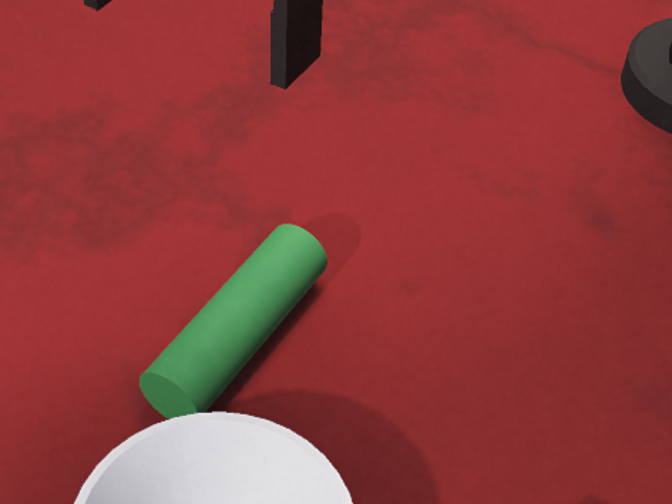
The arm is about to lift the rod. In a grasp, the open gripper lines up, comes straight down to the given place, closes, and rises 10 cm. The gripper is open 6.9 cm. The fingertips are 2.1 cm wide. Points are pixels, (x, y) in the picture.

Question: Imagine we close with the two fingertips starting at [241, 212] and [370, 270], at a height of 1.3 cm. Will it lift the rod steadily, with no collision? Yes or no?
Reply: Yes
